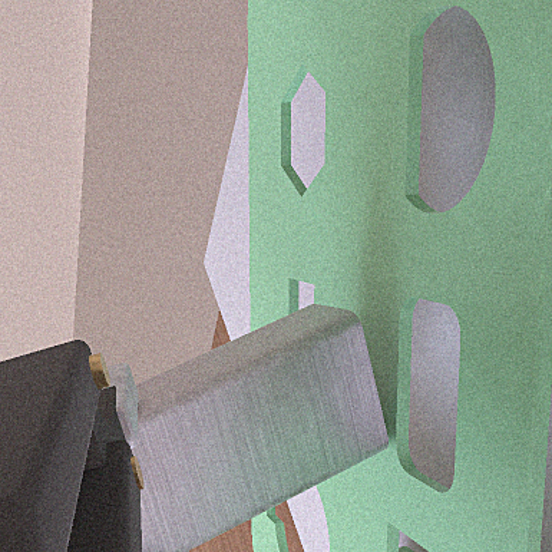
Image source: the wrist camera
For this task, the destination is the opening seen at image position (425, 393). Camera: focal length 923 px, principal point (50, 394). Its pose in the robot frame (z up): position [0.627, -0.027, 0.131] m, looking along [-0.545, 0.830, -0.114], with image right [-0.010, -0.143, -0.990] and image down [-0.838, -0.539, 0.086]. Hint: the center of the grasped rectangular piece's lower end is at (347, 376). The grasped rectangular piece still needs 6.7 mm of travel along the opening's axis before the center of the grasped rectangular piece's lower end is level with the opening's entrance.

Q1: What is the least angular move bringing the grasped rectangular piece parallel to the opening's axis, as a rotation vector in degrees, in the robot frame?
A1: [-17, 11, 0]
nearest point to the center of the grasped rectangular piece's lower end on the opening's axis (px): (390, 396)
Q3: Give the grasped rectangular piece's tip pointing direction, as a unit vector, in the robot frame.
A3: [0.19, 0.29, -0.94]
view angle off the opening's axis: 61°
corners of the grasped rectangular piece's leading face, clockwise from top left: (305, 302), (358, 311), (391, 453), (338, 433)
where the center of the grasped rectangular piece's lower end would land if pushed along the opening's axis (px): (380, 373)
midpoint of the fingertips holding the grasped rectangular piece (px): (111, 482)
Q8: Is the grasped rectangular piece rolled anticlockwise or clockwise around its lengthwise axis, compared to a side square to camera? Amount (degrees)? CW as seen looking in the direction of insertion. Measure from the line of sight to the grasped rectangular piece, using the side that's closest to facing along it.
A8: clockwise, 26°
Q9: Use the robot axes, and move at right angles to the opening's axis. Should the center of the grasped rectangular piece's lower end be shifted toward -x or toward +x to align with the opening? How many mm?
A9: +x, 5.6 mm
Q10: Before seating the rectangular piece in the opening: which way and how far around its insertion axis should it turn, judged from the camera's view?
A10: counterclockwise 2°
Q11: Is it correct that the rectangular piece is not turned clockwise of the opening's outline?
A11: No
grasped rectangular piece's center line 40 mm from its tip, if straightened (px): (147, 394)
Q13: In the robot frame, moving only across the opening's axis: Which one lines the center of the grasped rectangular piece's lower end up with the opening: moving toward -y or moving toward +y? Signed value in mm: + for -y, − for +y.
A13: 16.1
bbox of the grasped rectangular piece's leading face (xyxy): [305, 302, 391, 453]
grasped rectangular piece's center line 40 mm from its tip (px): (172, 461)
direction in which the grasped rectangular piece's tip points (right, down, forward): [0.89, -0.40, 0.24]
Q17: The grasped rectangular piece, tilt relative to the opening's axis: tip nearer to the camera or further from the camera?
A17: further
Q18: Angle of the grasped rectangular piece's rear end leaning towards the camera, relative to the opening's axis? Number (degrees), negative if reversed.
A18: 8
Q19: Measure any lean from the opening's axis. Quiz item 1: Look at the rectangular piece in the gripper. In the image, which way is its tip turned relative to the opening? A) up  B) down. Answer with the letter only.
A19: A
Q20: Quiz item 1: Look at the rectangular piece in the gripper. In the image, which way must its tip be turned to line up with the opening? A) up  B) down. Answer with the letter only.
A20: B
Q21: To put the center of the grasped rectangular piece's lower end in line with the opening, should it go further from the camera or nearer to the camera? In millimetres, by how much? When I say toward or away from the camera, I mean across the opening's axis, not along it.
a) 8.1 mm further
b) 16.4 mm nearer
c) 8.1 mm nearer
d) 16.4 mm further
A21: b
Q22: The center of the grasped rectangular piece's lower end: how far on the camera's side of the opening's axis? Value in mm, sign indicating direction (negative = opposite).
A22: -16.4
